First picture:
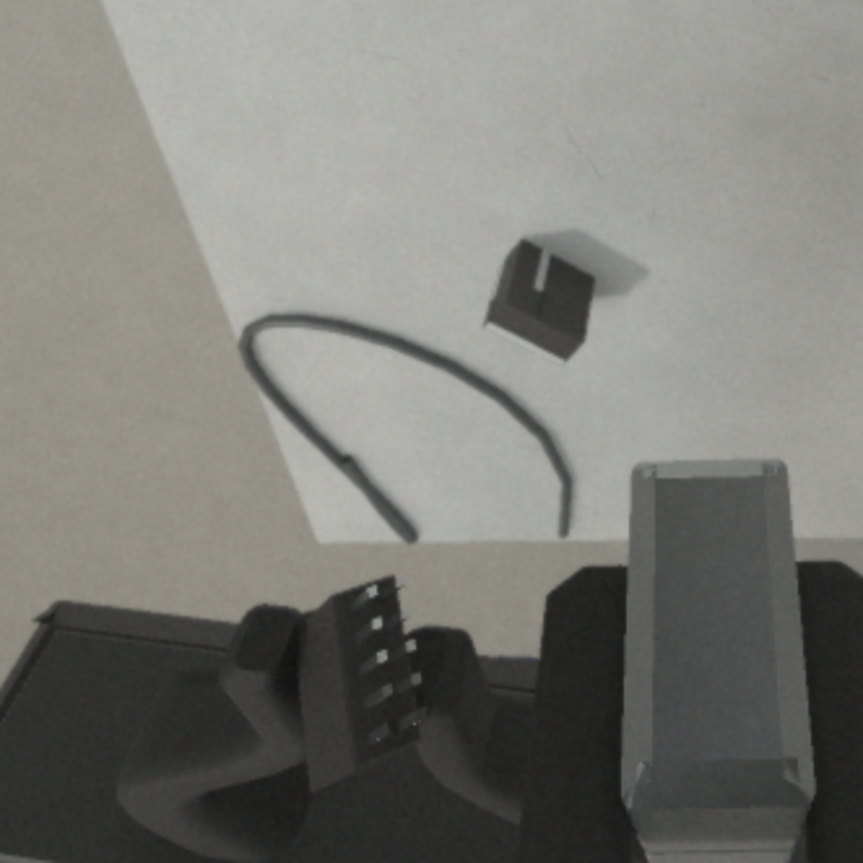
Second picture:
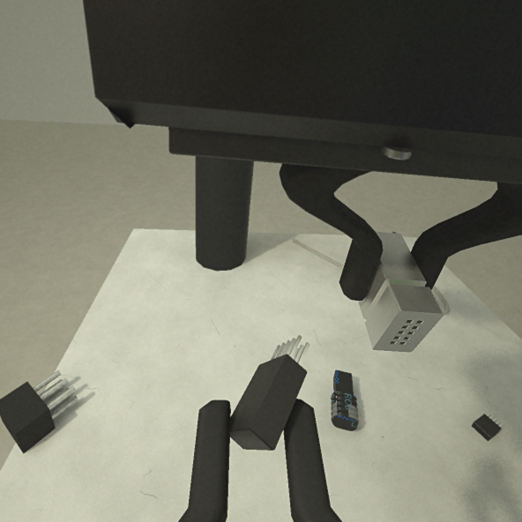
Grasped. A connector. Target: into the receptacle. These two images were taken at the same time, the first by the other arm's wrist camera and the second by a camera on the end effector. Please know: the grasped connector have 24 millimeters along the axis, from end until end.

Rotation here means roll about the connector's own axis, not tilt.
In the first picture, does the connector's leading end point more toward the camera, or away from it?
toward
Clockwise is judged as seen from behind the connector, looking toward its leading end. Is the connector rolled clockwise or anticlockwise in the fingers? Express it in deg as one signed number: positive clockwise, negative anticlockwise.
+31
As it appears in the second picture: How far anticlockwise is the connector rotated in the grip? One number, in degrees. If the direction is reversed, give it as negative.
-31
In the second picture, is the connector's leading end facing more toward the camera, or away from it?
away
